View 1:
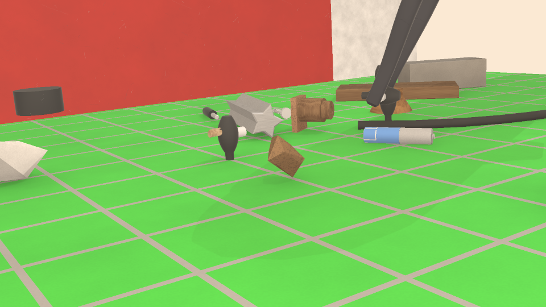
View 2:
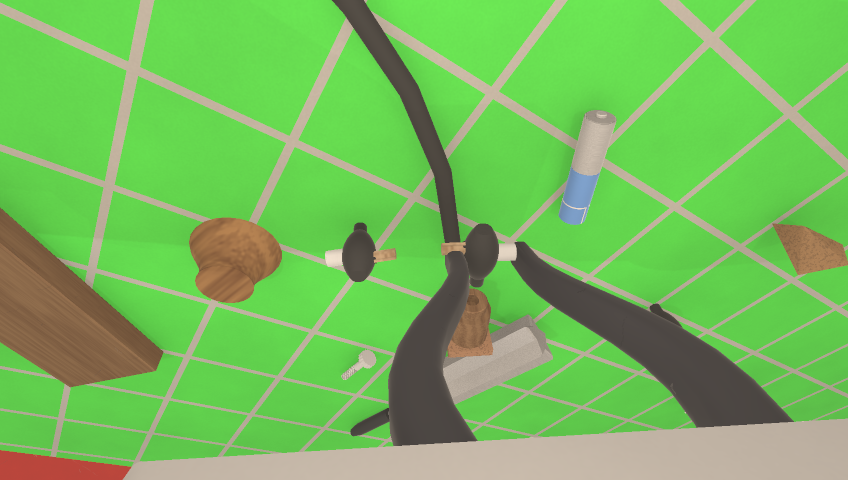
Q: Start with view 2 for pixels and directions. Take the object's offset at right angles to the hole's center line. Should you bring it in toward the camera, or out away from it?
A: Out away from it

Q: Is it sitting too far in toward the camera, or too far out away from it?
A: Too far in toward the camera
